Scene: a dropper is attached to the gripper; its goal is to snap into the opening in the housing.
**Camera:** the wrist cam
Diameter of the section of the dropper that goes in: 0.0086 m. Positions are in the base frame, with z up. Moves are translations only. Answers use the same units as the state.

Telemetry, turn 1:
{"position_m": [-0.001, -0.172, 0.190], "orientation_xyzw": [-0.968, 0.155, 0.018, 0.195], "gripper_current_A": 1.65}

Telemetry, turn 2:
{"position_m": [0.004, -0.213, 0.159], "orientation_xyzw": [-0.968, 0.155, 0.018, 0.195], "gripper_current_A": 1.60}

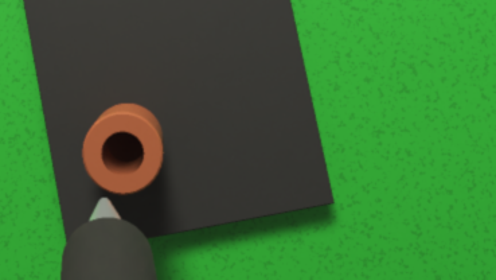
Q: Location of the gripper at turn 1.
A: [-0.001, -0.172, 0.190]

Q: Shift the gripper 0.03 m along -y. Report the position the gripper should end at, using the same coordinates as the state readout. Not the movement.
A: [0.004, -0.243, 0.159]
